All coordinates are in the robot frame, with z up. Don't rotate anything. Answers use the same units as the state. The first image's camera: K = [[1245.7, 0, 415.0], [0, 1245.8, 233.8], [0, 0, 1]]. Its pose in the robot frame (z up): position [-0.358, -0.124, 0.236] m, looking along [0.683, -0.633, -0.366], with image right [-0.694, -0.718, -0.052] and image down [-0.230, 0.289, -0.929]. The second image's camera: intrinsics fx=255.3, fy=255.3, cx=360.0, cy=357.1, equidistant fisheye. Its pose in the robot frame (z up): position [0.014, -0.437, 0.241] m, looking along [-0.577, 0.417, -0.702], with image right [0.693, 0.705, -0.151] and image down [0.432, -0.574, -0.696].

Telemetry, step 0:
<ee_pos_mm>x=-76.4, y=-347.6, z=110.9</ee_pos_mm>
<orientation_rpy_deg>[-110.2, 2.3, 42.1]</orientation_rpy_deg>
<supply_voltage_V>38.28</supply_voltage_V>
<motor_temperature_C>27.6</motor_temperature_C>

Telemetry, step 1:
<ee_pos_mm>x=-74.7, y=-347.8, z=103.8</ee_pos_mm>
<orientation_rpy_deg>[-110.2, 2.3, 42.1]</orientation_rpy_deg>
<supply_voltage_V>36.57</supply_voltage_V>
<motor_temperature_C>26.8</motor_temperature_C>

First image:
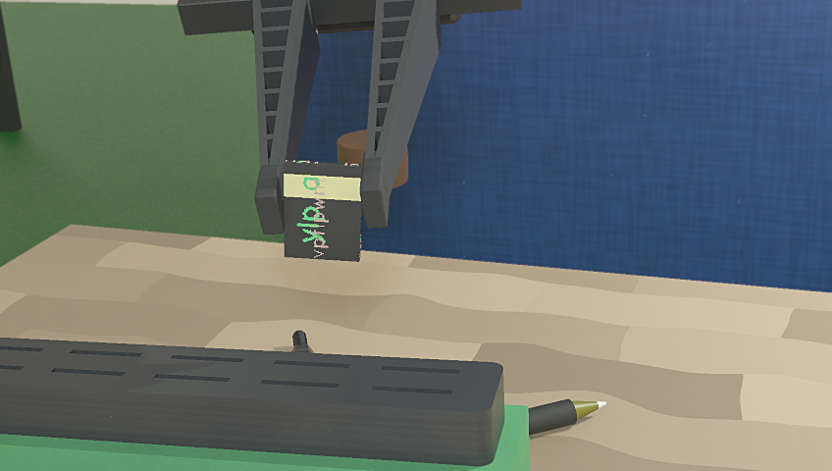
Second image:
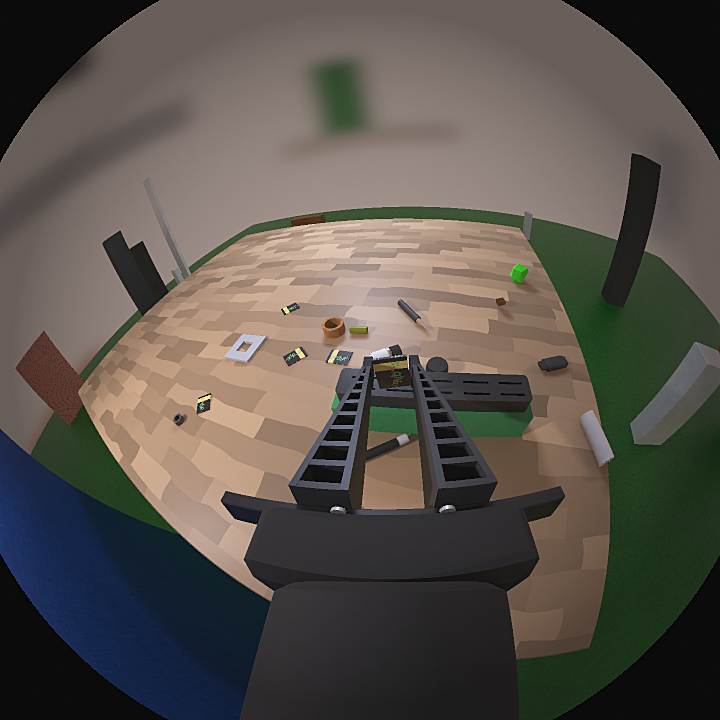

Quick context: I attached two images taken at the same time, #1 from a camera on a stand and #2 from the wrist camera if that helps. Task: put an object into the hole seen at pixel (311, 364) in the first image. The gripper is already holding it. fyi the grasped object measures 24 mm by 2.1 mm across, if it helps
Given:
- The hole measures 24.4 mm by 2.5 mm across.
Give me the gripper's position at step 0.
x=-76.4, y=-347.6, z=110.9
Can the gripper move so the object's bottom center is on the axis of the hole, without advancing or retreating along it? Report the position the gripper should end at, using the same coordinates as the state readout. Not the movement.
x=-83.8, y=-332.8, z=103.8
